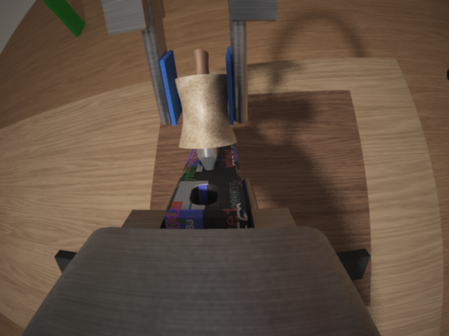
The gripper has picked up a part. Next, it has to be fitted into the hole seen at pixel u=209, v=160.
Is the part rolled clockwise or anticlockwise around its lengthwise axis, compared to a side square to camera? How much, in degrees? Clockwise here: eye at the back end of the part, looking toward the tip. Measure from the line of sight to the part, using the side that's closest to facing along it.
8° clockwise
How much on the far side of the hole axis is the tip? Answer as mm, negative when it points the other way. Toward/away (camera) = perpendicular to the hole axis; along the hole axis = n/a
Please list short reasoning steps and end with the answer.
Tip at (209, 168), hole at (209, 160)
Gap along the axis ≈ 1.2 mm
Pushed straight in, it lands at (210, 170)
Its miss has a component of 9.9 px nearer to the camera
Scale that way ≈ 0.61 px/mm
Offset = 9.9 / 0.61 = 16.2 mm
Final answer: -16.2
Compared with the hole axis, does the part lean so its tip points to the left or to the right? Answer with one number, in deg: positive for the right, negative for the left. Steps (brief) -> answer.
Tip at (209, 168)
50 mm back along its center line: (202, 70)
If it were straight, that would be at (206, 69)
The difference has a component of 4.3 px to the left
At about 2.08 px/mm, that's 4.3 / 2.08 = 2.1 mm
Its back end leans asin(2.1 / 50) = 2° that way, so its tip points to the right
Final answer: +2
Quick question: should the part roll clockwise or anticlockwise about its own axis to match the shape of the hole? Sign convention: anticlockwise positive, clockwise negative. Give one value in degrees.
+3
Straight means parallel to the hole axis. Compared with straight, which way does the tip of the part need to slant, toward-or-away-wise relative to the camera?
Away from the camera
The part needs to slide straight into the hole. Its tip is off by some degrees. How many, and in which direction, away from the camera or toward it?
6 degrees, toward the camera.
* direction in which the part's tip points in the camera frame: [0.07, 0.97, 0.25]
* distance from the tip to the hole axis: 16.2 mm
